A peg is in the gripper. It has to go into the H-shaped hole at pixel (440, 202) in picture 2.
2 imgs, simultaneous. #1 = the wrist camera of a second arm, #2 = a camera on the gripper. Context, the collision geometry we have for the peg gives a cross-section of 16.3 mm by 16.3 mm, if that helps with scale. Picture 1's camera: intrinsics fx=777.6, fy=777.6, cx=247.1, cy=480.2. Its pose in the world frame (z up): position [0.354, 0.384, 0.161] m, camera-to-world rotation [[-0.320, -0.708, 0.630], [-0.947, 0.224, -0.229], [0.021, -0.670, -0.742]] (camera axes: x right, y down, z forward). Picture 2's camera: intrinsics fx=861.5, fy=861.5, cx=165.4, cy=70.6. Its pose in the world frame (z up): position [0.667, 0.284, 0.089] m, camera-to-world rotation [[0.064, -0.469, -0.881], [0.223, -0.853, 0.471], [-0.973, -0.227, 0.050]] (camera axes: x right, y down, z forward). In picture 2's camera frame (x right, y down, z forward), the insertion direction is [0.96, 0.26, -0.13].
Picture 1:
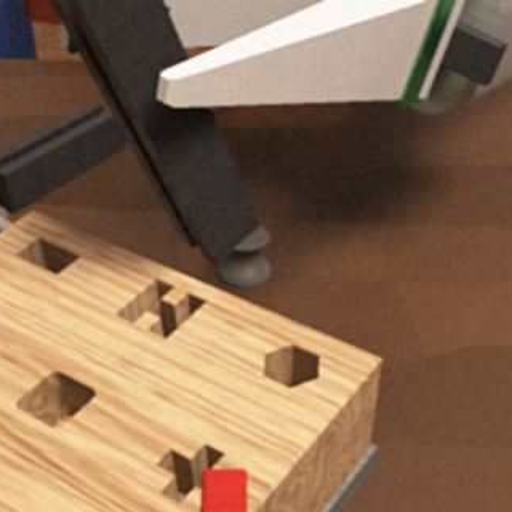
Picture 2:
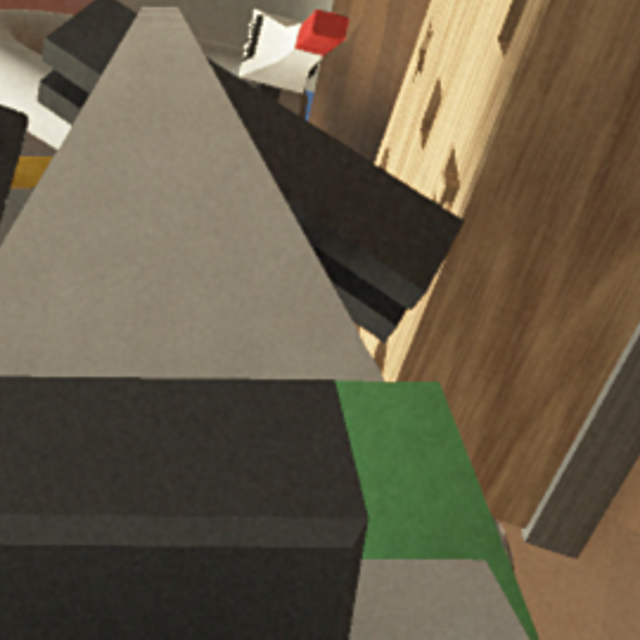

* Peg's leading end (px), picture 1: (220, 233)
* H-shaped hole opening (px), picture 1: (160, 306)
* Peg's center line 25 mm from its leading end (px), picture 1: (183, 157)
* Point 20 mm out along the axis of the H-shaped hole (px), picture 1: (150, 239)
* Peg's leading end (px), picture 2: (424, 282)
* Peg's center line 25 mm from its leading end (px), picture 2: (288, 192)
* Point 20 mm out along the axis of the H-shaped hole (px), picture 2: (334, 172)
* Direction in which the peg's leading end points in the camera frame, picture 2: [0.81, 0.52, -0.28]
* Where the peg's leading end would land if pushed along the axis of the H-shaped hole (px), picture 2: (454, 291)
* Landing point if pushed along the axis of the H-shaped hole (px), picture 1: (221, 247)

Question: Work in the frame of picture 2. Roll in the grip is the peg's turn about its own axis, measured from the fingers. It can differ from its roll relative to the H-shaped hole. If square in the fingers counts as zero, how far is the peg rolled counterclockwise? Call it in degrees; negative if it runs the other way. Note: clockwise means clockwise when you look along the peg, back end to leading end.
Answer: -13

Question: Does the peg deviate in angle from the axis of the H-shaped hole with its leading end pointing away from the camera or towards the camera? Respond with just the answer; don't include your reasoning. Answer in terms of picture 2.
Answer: Towards

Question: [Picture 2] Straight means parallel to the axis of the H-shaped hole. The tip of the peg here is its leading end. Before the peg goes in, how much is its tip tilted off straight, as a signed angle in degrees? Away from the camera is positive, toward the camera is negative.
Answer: -8°

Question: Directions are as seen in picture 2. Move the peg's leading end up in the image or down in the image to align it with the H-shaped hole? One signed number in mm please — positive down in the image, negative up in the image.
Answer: -13.8

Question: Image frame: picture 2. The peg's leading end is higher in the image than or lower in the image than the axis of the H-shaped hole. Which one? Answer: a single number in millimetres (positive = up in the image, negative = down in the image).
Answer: -13.8

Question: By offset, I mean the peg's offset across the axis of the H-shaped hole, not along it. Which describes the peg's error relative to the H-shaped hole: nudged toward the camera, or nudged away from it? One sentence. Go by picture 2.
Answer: It's nudged toward the camera.

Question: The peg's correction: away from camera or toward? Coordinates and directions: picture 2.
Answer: Away from the camera.

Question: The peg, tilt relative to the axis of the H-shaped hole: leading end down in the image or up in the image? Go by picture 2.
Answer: Down

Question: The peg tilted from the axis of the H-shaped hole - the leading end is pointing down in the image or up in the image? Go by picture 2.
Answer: Down

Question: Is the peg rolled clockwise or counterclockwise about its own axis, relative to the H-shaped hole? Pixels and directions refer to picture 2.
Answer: Clockwise

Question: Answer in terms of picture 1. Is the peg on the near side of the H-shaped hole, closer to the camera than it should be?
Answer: No

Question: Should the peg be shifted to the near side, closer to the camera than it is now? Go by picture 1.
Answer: Yes

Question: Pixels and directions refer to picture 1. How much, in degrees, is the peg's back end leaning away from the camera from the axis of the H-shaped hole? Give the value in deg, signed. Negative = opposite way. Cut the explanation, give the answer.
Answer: -4
